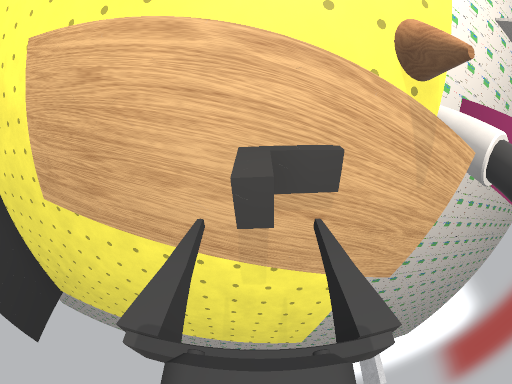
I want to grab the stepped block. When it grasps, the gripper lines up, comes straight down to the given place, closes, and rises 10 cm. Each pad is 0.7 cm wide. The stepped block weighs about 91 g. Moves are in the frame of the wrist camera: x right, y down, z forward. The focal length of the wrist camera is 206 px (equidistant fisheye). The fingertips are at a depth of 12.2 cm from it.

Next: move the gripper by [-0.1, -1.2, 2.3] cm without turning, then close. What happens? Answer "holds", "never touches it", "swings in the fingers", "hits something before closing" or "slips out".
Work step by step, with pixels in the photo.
Open fingertips: [210, 200] and [303, 200]
Their height above the table: 5.1 cm
Way in: clear.
The fingers overlap it by 0.7 cm from their tips.
Width at the pads: 2.7 cm
Once gripped, the pads press on it head-on.
Weight: about 91 g
Center of mass: [273, 178], 1.3 cm horizontally from the middle of where it's gripped
The pads can hold that.
Answer: holds

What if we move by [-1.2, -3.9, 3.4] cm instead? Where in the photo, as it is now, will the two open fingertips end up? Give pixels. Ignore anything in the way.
[200, 165] and [287, 165]

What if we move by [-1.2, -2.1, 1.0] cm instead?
[190, 188] and [292, 188]

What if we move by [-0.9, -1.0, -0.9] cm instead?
[185, 206] and [304, 206]

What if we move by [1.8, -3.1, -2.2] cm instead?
[227, 165] and [357, 167]
